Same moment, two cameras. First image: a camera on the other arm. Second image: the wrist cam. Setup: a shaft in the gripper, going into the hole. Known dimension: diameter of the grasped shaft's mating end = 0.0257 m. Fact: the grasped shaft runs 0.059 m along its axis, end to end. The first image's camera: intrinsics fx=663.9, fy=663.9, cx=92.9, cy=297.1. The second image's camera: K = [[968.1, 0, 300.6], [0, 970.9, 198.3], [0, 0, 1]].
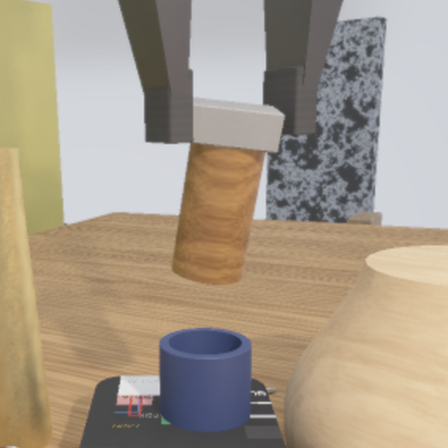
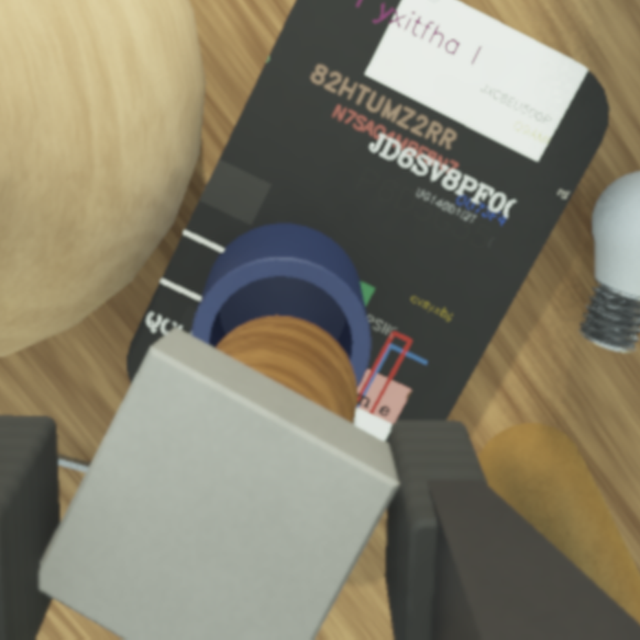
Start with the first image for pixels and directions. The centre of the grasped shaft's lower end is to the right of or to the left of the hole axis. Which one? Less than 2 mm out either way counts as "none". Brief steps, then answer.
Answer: Tip at (206, 272), hole at (204, 341)
Gap along the axis ≈ 27.7 mm
Pushed straight in, it lands at (206, 343)
Its miss has a component of 1.5 px right
Scale that way ≈ 2.68 px/mm
Offset = 1.5 / 2.68 = 0.6 mm
So: none
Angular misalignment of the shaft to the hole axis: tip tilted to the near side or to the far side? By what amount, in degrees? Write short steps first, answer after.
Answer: If it were straight, the shaft would be seen about 76° from end-on
It's seen about 72° from end-on
Its tail end leans 76 - 72 = 4° to the near side, so its tip points to the far side
So: Far side, 4 degrees
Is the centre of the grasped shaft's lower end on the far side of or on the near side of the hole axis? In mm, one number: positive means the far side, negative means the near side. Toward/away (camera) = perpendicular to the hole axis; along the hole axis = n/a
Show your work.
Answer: The first image: tip at (206, 272), hole at (204, 341)
The second image: tip at (279, 393), hole at (280, 345)
Let g be the gap along the axis, d the offset away from the first image's camera, and s the offset to the right in the first image
s ≈ 0.5 mm
In the first image it looks 25.5 mm out along the axis: 0.94 g + 0.34 d = 25.5
In the second image it looks 7.8 mm out along the axis: 0.34 g + 0.85 d - 0.41 s = 7.8
Solving: g = 27.7 mm, d = -1.7 mm
So: -1.7
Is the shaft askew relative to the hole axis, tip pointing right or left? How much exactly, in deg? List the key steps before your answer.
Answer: Tip at (206, 272)
50 mm back along its center line: (230, 133)
If it were straight, that would be at (206, 131)
The difference has a component of 23.7 px right
At about 2.98 px/mm, that's 23.7 / 2.98 = 8.0 mm
Its tail end leans asin(8.0 / 50) = 9° that way, so its tip points left
So: Left, 9 degrees
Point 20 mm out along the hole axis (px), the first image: (204, 291)
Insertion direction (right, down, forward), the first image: [0.05, 0.96, 0.27]
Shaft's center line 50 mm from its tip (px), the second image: (225, 504)
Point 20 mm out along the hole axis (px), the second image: (278, 385)
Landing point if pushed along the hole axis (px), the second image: (282, 336)
